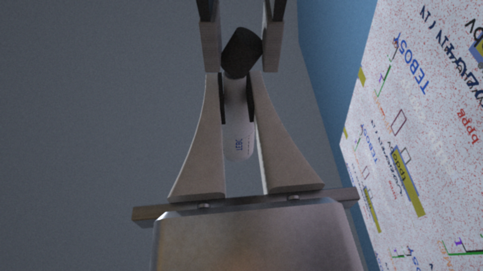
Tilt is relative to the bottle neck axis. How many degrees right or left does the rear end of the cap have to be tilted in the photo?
31.3° left.
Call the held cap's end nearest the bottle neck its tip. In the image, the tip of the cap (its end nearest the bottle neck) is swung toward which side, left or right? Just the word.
left
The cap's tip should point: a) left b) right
b
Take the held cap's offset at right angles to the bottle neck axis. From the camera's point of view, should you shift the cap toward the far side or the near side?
The far side
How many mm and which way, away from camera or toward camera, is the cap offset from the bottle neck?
1.6 mm toward the camera.
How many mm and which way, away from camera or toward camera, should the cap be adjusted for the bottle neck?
1.6 mm away from the camera.
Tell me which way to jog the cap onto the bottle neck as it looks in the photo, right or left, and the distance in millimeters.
Right, 0.9 millimeters
